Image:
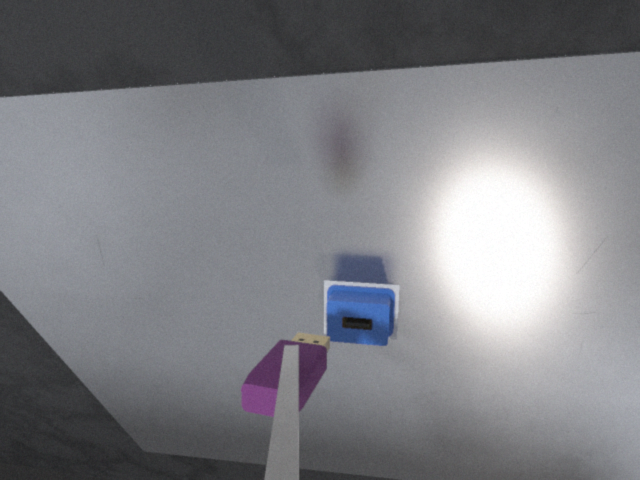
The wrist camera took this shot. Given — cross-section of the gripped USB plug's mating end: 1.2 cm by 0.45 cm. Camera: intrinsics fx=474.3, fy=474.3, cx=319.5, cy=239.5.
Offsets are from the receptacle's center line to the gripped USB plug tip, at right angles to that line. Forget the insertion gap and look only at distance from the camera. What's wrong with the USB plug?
Too close to the camera.
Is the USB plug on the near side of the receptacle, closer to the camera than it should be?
Yes
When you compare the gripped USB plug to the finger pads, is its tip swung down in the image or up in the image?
down
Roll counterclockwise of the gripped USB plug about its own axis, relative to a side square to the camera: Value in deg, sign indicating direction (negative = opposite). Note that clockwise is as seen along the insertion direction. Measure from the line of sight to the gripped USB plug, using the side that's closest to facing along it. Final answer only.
+33
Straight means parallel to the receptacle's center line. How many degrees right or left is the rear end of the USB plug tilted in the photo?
7° left.
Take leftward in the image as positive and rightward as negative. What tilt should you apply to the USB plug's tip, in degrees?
7°
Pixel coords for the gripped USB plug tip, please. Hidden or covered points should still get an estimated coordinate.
[313, 340]
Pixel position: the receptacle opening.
[357, 323]
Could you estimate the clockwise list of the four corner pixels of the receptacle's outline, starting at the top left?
[342, 316], [372, 318], [372, 330], [342, 328]
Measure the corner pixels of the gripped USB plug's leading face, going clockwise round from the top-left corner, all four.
[297, 332], [330, 336], [330, 348], [297, 343]
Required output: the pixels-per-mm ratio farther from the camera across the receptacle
2.2
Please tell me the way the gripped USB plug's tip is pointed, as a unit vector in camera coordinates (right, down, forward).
[0.29, -0.21, 0.93]
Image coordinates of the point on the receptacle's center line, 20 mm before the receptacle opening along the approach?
[351, 344]
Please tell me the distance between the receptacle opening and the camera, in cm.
20.3 cm
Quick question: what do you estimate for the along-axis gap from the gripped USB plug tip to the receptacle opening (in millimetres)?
34.0 mm
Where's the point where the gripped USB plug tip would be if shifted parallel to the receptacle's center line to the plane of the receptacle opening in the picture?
[329, 304]
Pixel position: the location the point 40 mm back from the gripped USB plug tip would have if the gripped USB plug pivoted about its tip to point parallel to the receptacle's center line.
[285, 404]
